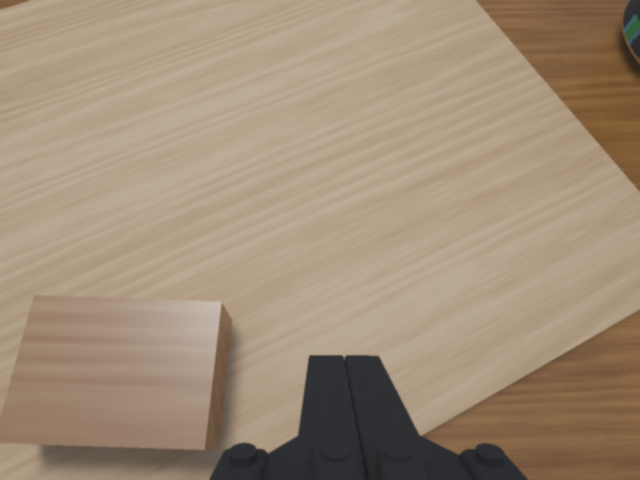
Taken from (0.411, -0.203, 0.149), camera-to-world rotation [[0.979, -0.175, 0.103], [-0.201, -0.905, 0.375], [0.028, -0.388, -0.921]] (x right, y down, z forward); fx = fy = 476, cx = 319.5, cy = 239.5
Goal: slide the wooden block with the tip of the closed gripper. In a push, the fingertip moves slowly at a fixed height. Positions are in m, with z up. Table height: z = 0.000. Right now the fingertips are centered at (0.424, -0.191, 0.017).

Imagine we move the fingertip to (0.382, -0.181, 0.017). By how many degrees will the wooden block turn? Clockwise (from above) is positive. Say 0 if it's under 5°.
0

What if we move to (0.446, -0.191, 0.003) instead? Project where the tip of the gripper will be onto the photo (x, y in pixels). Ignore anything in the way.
(413, 370)
